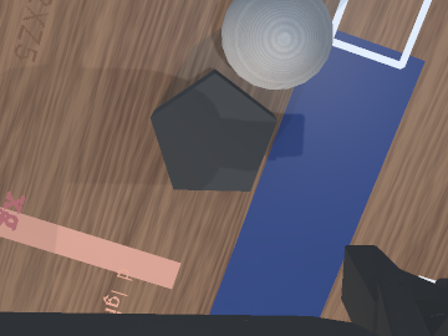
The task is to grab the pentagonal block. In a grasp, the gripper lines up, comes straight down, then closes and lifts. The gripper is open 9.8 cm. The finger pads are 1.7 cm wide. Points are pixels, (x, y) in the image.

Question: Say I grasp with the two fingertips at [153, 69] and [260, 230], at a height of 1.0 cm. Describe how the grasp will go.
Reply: It's held firmly, and lifts cleanly.
